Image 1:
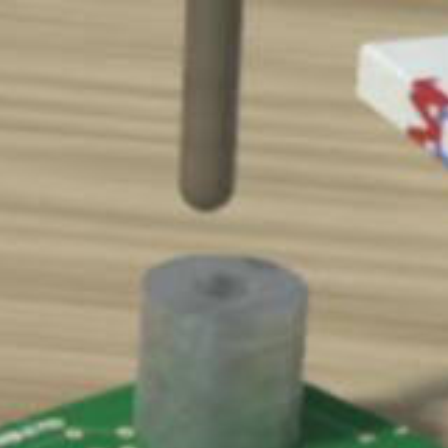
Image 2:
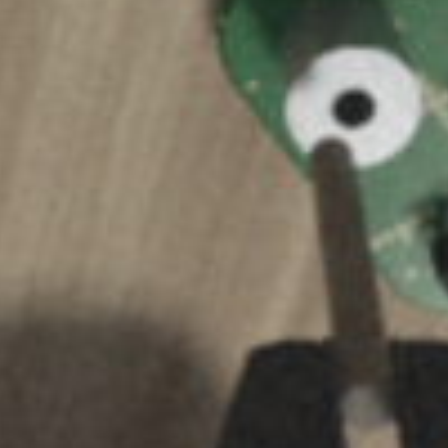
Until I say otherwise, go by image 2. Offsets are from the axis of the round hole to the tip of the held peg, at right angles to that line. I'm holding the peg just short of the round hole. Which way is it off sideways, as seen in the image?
Left.

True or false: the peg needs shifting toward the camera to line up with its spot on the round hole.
True

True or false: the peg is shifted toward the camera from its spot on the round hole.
False
